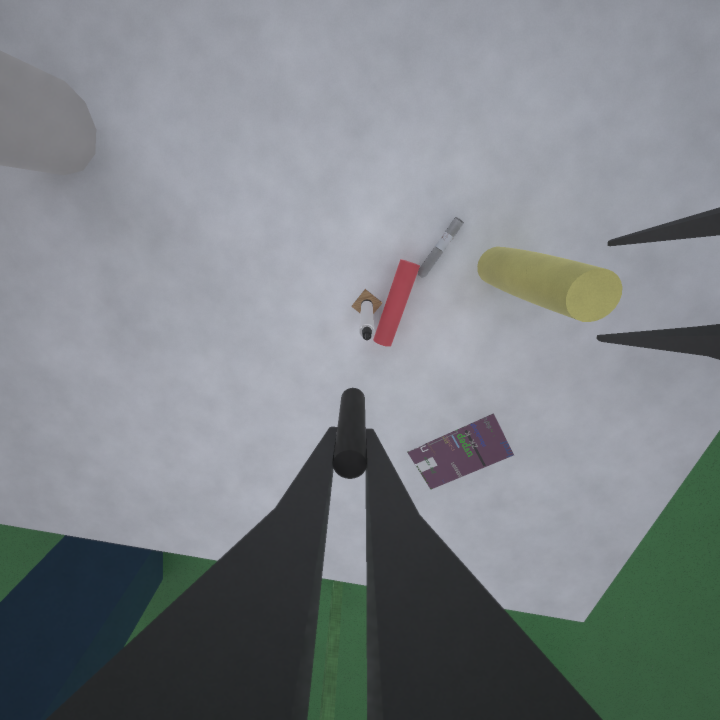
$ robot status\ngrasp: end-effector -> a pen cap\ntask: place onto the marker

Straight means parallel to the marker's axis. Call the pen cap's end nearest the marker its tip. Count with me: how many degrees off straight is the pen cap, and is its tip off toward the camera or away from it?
3 degrees, away from the camera.

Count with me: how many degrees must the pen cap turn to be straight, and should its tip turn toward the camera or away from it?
3 degrees, toward the camera.

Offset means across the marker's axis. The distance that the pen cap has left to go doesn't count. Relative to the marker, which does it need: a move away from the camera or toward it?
toward

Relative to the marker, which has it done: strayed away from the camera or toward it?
away

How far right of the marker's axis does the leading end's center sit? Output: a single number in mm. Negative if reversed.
-6
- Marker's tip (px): (366, 338)
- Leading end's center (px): (353, 398)
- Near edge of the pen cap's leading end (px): (353, 387)
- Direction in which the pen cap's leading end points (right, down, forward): [0.01, -0.32, 0.95]
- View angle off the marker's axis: 18°
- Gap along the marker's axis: 69 mm
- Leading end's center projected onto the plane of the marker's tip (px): (356, 349)
